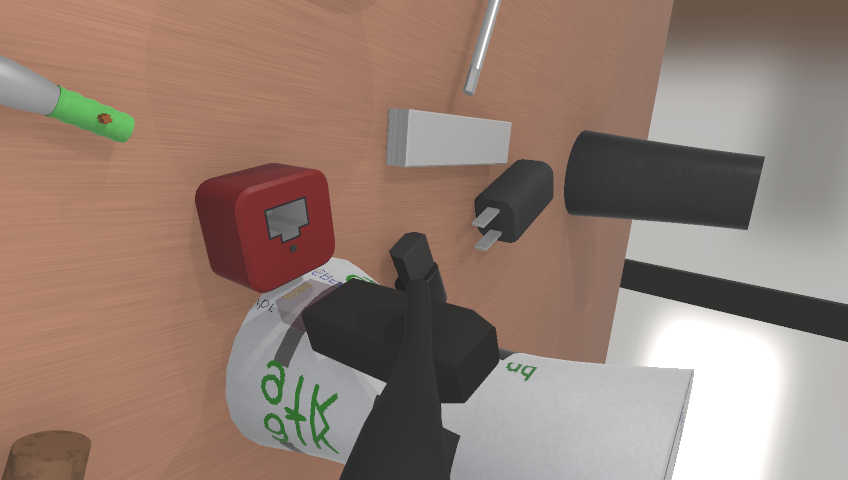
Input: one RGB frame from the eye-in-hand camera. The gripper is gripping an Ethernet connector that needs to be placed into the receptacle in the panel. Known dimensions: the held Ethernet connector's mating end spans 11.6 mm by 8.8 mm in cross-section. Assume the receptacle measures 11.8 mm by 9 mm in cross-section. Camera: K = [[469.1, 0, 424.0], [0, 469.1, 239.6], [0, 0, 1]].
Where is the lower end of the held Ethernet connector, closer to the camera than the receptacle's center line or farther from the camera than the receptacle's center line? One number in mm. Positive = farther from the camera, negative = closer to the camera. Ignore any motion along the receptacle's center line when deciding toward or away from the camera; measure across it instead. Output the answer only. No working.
10.3
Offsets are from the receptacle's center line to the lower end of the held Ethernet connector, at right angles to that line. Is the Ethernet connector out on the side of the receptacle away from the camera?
Yes
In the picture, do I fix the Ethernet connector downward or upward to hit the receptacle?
Fix it upward in the picture.
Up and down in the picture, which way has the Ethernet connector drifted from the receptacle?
Down
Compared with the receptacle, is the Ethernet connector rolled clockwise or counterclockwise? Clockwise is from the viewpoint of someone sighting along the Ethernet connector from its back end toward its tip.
counterclockwise
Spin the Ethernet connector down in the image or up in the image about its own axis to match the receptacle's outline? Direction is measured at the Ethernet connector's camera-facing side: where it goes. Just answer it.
up
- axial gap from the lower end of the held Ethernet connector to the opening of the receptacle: 2.1 mm
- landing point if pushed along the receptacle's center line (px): (291, 297)
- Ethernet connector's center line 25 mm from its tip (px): (362, 322)
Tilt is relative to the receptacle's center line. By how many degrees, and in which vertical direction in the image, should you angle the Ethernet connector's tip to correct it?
2° up
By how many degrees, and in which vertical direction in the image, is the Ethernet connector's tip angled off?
2° down
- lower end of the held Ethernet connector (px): (296, 299)
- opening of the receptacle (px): (287, 217)
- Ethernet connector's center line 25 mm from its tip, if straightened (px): (366, 328)
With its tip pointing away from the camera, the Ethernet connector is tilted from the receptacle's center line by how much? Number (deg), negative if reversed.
5
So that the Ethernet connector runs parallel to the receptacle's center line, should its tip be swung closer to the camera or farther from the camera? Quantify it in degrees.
5° closer
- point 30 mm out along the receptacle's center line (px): (377, 240)
